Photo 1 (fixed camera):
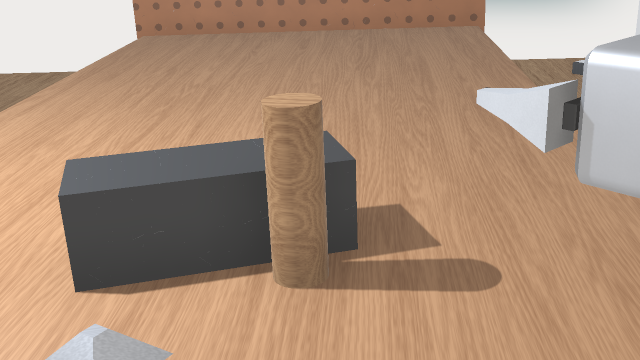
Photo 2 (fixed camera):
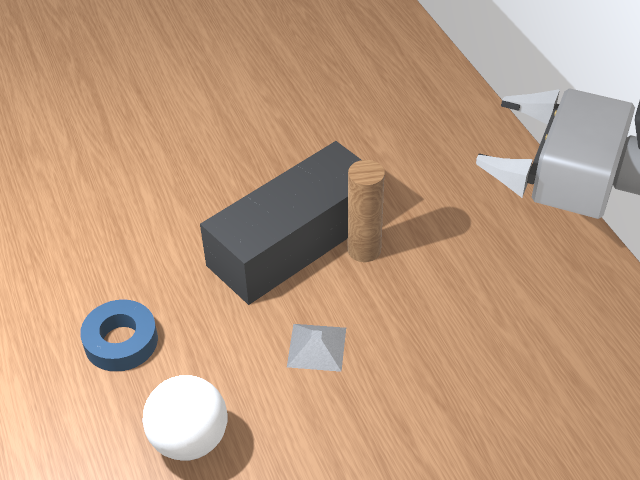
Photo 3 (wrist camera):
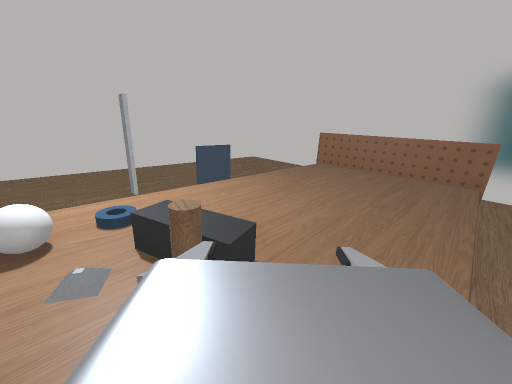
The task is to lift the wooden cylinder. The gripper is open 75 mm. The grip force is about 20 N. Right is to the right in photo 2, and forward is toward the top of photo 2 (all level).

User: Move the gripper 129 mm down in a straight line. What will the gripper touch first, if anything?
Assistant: The table
